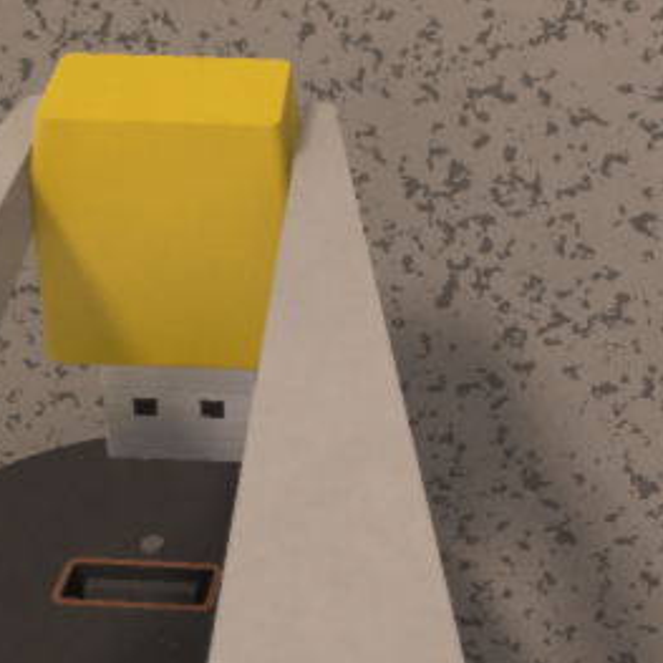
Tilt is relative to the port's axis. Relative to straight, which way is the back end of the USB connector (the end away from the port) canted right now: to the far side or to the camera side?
Camera side

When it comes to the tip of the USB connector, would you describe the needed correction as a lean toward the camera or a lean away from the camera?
Toward

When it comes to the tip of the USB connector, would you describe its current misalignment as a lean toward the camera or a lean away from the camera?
Away

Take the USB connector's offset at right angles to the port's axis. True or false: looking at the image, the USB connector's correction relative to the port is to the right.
False

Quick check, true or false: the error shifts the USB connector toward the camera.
True

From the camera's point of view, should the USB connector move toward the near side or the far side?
Toward the far side.

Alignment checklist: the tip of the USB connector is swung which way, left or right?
right

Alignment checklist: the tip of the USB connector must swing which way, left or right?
left

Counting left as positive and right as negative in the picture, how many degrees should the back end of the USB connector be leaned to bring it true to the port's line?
-2°

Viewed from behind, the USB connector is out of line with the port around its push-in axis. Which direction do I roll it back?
Clockwise

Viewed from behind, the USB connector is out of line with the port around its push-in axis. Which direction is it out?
Counterclockwise

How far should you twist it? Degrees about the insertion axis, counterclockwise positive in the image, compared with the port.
-3
